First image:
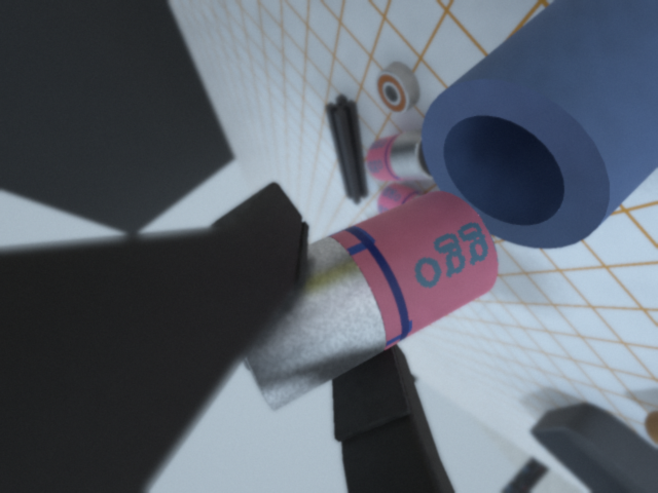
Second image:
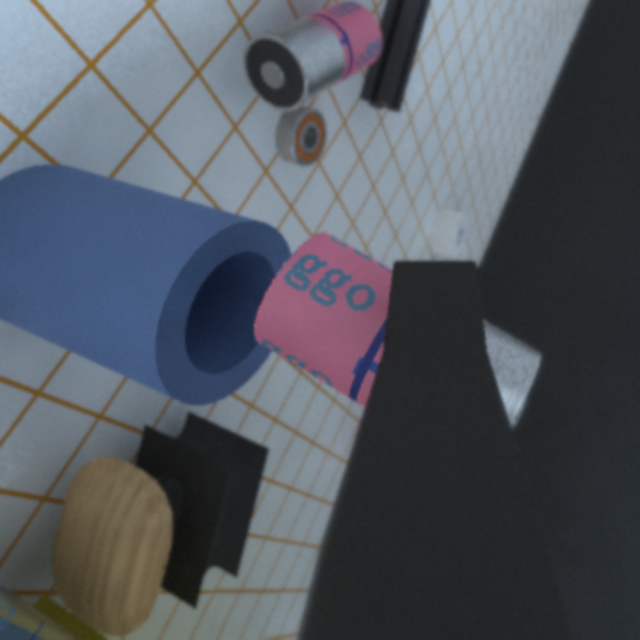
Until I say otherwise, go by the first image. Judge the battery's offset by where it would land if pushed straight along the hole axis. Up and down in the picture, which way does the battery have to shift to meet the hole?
Up
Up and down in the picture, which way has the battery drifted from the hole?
Down
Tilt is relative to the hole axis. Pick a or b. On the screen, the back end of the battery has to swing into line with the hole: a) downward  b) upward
a
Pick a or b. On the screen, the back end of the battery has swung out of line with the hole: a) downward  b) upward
b
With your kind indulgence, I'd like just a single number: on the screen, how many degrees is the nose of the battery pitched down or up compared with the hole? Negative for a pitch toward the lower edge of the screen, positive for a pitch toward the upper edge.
-14°
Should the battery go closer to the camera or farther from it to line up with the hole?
Closer
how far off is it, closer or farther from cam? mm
farther, 9 mm
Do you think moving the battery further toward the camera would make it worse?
No
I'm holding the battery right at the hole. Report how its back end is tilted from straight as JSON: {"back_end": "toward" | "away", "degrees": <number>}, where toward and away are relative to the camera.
{"back_end": "toward", "degrees": 10}
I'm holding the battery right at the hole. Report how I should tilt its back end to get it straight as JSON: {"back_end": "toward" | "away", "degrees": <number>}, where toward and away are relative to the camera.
{"back_end": "away", "degrees": 10}
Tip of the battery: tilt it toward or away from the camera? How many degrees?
Toward, 10°
